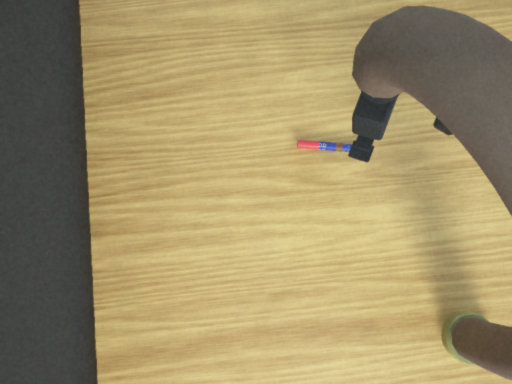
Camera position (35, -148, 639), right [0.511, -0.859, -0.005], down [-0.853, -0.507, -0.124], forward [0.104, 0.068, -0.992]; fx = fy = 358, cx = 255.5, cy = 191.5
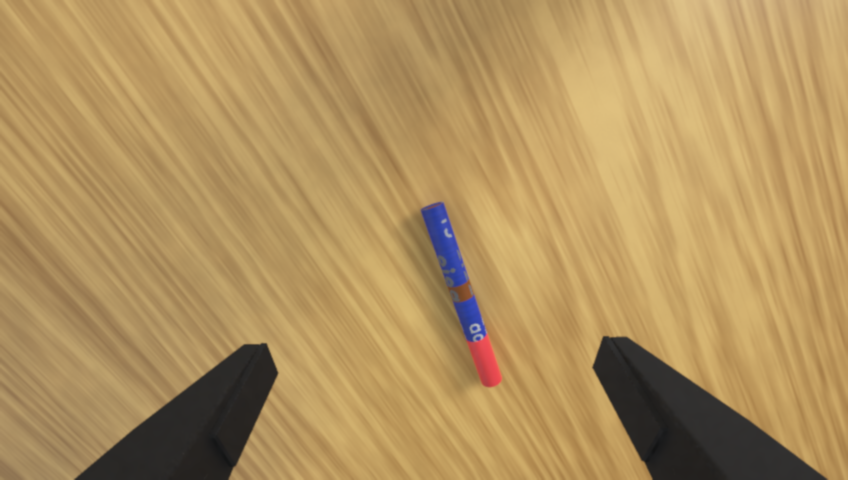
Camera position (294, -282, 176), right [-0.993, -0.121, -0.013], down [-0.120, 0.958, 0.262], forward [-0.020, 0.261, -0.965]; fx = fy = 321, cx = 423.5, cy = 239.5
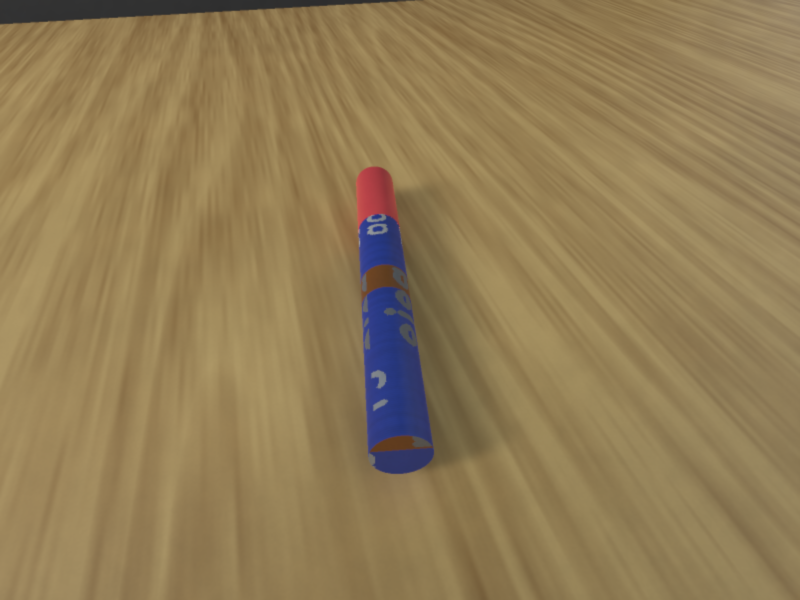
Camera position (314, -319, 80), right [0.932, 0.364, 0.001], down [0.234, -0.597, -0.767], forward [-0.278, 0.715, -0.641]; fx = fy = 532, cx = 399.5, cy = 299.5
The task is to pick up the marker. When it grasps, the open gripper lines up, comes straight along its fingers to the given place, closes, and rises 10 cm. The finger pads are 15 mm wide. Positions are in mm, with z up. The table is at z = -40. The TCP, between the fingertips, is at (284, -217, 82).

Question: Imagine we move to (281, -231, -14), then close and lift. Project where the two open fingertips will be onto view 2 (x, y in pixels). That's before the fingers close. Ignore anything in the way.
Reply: (350, 242) and (527, 238)

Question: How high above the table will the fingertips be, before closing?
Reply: 26 mm

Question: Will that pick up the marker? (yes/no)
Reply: no

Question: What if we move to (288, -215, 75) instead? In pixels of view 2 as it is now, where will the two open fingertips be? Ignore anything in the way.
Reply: (271, 349) and (572, 343)

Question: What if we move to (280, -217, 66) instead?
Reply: (302, 333) and (585, 327)

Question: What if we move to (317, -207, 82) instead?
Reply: (178, 373) and (493, 368)

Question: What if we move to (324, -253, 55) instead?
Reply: (203, 224) and (481, 217)
